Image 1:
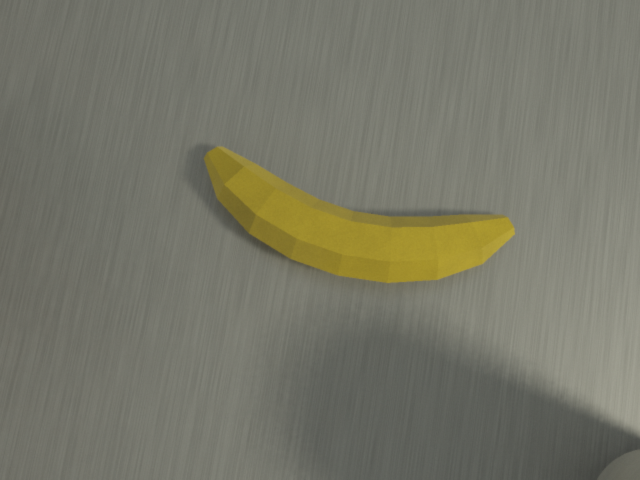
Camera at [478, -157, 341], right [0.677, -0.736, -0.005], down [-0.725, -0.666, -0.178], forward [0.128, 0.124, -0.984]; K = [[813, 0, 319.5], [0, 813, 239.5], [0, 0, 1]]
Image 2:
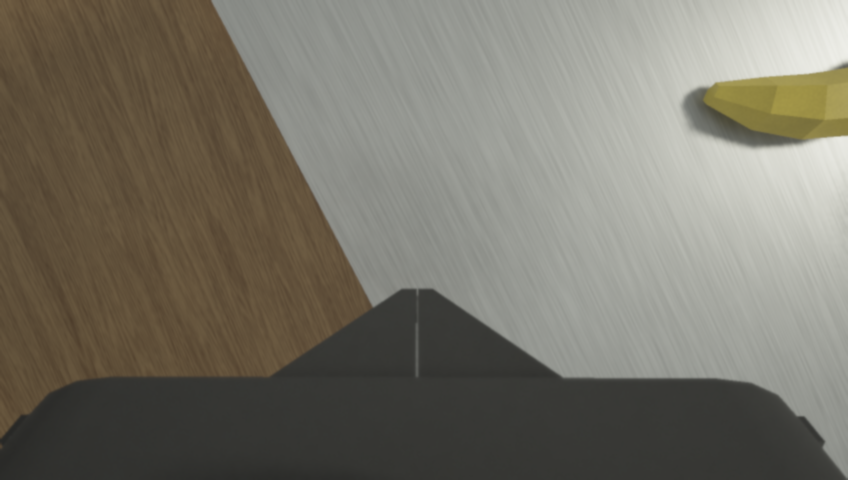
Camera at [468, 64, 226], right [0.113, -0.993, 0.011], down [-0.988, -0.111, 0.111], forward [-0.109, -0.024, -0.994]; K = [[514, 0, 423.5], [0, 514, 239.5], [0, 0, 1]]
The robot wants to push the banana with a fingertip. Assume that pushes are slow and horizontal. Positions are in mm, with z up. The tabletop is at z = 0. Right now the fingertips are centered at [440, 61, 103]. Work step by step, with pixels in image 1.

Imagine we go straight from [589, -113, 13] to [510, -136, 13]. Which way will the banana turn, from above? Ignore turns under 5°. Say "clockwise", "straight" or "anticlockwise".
Center of mass: [349, 229]
Path: [425, 117] to [337, 292]
Looking along the push, its line passes 7 mm left of the center of mass.
Pushing on the left turns it clockwise.
Answer: clockwise
